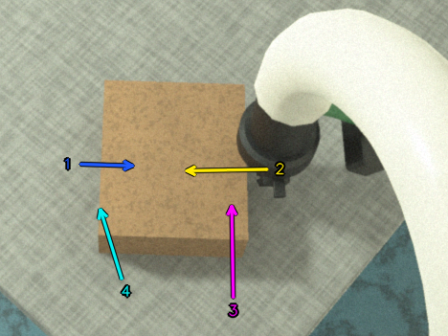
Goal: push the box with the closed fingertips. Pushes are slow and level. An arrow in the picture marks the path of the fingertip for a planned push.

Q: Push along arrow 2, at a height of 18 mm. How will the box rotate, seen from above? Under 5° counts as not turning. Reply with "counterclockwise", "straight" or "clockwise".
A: straight

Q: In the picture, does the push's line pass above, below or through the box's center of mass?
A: Through it

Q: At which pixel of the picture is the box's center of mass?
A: (172, 167)

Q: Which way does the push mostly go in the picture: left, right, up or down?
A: left

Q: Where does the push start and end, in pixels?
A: From (266, 169) to (186, 170)
